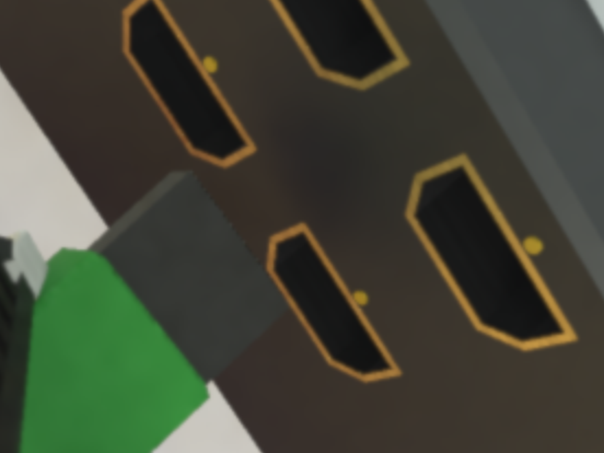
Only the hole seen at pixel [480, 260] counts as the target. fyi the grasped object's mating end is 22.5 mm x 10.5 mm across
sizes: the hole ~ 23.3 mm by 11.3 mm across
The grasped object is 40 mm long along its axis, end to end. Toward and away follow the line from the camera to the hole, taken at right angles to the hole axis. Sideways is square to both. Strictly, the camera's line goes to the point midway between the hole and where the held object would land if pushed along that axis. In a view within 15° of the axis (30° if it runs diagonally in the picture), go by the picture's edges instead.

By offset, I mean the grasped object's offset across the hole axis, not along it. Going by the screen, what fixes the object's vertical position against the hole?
Bring it lower

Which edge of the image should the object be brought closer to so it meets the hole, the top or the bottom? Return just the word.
bottom

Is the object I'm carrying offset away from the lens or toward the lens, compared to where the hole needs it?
It's offset away from the lens.

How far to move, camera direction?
21.3 mm toward the camera.

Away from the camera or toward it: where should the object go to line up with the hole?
Toward it

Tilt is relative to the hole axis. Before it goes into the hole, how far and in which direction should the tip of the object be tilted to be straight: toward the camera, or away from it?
15.9° away from the camera

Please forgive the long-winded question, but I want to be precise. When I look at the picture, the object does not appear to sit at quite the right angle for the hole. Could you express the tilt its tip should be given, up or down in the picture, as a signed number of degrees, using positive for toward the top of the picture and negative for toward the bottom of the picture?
-2.9°
